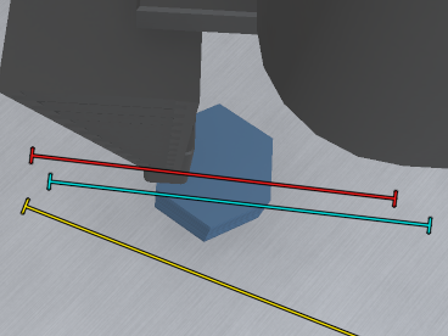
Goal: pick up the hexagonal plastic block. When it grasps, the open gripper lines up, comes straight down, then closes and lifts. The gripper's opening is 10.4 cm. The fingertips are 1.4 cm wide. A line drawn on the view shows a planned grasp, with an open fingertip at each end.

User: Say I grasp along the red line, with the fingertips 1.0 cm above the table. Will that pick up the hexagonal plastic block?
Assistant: Yes.
